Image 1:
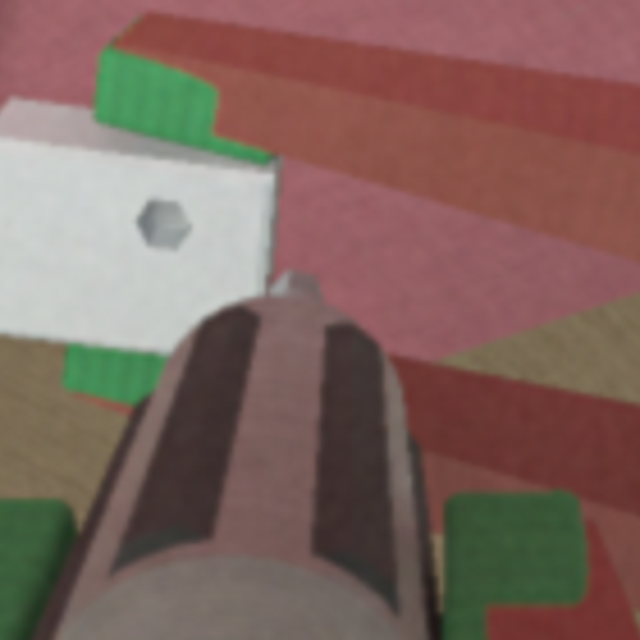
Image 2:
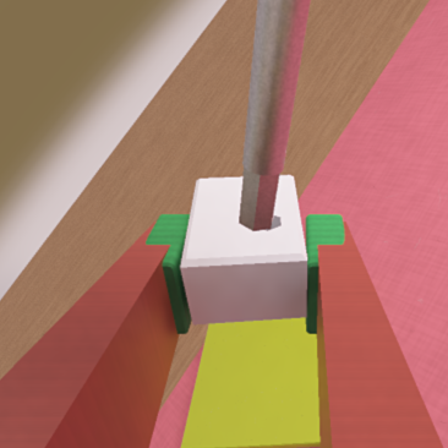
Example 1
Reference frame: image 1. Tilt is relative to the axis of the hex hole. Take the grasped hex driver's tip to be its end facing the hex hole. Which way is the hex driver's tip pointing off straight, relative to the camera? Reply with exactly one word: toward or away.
away

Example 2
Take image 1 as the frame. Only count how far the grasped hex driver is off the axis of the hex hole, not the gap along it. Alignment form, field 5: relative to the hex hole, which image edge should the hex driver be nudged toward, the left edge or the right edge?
Left edge

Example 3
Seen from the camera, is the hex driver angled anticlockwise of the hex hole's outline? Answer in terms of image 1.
No
